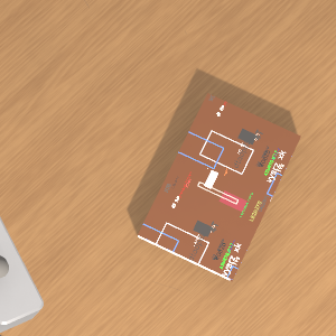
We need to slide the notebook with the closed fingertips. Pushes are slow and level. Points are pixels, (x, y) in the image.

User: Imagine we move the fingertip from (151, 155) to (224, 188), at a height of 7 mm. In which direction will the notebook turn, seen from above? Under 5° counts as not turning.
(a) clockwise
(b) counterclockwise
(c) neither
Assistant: c
